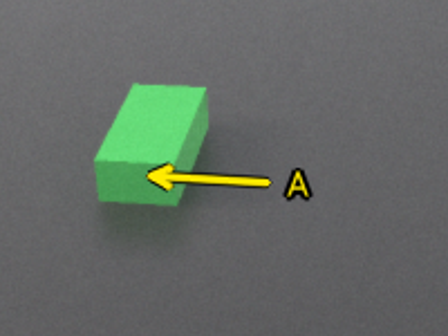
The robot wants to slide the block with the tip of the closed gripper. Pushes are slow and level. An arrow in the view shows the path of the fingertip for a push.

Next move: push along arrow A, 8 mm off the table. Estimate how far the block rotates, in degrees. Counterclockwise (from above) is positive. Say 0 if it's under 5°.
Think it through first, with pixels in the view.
The push goes from (266, 182) to (151, 176).
In the view, it goes mostly left.
The center of mass is at (154, 142).
The push's line passes below the center of mass.
Pushing left, below the center of mass, turns it clockwise.
Answer: -29
